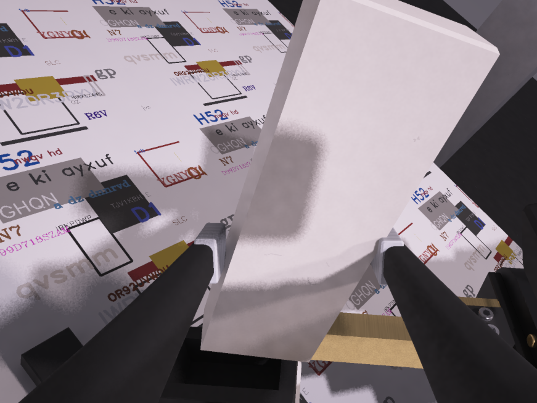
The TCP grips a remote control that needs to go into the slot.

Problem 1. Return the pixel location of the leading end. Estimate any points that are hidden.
x=255, y=336
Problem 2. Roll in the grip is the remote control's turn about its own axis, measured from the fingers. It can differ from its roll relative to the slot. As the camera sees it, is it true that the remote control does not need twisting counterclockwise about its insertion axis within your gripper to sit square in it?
Yes
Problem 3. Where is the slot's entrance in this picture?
x=228, y=362
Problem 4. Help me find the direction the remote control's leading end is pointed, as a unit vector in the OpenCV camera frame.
[-0.32, 0.75, 0.58]
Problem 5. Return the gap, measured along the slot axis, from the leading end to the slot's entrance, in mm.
15 mm
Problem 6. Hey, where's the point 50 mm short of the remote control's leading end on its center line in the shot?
x=303, y=231
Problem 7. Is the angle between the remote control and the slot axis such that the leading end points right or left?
left
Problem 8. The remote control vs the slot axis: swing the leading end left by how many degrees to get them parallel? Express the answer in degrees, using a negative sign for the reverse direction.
-19.3
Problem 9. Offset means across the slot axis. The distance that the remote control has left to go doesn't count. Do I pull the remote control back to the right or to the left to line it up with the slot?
left
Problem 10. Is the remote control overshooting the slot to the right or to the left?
right
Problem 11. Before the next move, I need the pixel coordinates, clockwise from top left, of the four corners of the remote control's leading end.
x=205, y=312, x=301, y=325, x=305, y=361, x=202, y=349
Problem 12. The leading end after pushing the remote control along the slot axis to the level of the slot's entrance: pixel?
x=257, y=358
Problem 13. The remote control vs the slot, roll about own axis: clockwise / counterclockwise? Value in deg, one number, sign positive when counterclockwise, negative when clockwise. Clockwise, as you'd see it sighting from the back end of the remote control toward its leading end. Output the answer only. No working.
8.7
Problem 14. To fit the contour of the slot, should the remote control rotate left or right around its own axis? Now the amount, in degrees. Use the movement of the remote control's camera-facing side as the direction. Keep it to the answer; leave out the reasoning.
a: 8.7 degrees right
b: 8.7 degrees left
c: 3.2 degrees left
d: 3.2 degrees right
b
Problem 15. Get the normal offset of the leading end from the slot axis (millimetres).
11 mm
